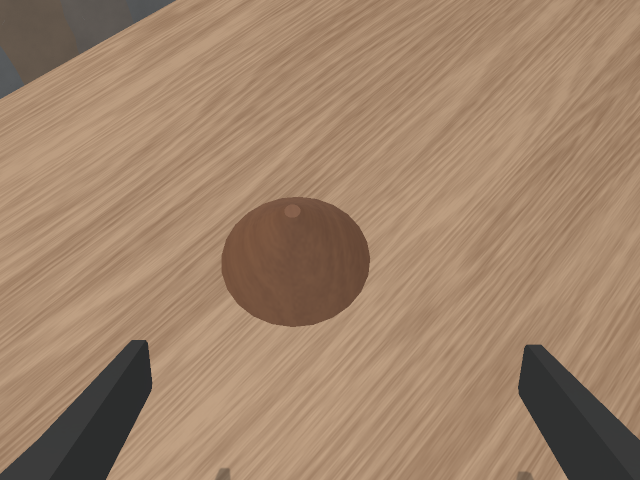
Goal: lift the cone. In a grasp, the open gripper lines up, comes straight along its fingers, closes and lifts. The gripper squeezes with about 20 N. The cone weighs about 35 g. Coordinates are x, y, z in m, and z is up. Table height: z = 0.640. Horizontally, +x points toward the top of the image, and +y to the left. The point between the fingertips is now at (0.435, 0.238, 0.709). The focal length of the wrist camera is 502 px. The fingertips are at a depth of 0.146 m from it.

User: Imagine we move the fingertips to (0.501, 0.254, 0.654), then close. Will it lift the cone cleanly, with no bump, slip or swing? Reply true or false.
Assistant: false

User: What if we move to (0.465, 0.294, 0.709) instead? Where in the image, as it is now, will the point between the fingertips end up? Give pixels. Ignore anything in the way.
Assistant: (160, 274)

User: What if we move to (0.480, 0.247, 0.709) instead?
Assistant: (306, 234)
